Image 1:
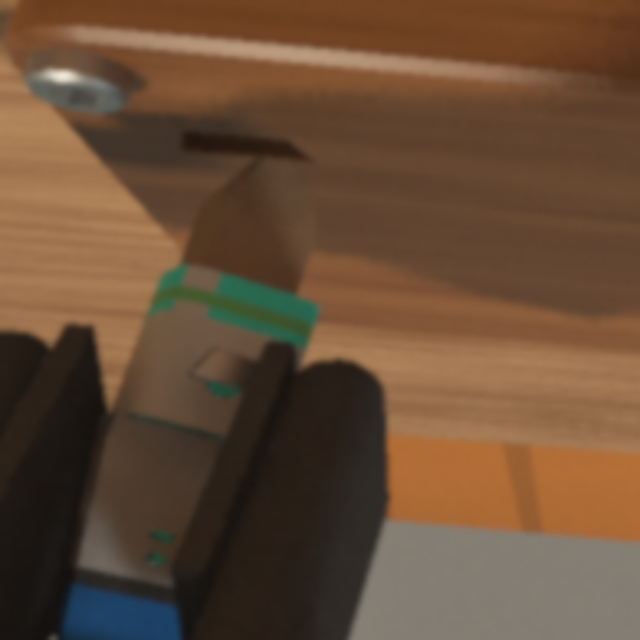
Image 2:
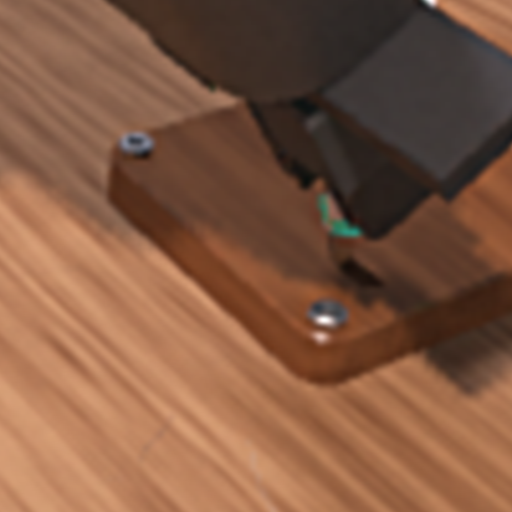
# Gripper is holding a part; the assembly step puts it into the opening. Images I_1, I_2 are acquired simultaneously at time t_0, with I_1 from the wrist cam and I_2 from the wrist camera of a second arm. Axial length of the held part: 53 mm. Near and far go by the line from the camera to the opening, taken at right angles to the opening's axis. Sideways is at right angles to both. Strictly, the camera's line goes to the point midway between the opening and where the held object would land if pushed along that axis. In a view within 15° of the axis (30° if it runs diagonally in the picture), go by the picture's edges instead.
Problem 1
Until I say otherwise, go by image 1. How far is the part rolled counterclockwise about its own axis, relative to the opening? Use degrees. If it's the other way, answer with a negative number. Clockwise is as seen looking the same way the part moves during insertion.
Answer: -30
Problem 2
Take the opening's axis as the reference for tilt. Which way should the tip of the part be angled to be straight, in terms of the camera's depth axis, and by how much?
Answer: Away from the camera, 3°
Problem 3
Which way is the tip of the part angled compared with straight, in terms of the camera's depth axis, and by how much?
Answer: Toward the camera, 3°
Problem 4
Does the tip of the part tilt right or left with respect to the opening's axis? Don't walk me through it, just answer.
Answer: right
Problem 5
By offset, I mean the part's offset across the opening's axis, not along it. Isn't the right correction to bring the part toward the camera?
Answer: No
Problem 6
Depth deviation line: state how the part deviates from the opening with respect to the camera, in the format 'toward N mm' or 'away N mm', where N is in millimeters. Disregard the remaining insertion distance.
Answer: toward 3.4 mm
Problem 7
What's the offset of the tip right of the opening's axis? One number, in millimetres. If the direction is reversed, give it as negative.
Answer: 3.2
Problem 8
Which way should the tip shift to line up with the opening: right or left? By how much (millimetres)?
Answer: 3.2 mm left
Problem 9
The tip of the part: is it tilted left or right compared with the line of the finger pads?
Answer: right
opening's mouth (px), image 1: (241, 146)
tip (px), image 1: (284, 166)
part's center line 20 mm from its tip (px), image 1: (186, 448)
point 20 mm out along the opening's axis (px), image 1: (174, 423)
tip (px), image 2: (334, 255)
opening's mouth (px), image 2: (358, 272)
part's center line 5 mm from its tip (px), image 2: (341, 234)
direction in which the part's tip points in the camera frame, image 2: [-0.11, 0.75, 0.66]
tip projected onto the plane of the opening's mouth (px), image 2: (332, 264)
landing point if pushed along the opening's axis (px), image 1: (290, 140)
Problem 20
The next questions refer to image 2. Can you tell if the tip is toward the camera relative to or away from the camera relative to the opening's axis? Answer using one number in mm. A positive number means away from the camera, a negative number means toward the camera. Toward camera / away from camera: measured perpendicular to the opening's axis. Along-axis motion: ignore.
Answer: 1.1
